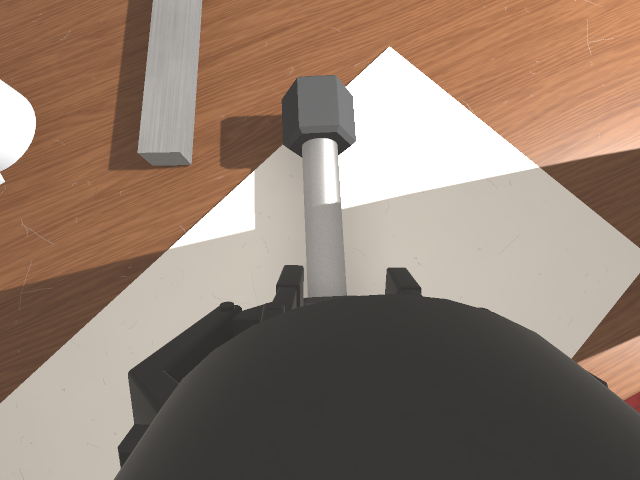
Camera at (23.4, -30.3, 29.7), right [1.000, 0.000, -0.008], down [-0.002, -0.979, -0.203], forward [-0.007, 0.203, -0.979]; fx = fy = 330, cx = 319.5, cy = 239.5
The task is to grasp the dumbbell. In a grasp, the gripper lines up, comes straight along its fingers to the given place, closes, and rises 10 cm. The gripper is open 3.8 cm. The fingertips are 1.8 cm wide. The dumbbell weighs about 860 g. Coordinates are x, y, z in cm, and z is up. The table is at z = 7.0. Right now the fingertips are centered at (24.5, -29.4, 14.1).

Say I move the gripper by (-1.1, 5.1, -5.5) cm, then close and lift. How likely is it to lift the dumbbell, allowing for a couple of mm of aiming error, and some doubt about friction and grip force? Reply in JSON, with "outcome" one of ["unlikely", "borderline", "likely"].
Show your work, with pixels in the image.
Open fingertips: (292, 214) and (349, 215)
Their height above the table: 1.6 cm
Way in: clear.
The fingers overlap it by 2.3 cm from their tips.
Width at the pads: 2.5 cm
Once gripped, the pads press on it head-on.
Weight: about 860 g
Center of mass: (323, 218)
The pads can hold that.
Answer: {"outcome": "likely"}

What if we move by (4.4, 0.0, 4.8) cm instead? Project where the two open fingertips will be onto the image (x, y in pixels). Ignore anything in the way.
(432, 277) and (550, 279)

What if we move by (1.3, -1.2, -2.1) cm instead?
(331, 313) and (403, 314)

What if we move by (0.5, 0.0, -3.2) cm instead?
(316, 290) and (383, 291)

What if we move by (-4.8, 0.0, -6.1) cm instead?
(235, 292) and (293, 294)

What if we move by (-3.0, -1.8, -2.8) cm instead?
(250, 324) and (321, 326)

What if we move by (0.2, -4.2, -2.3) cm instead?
(310, 373) and (384, 375)
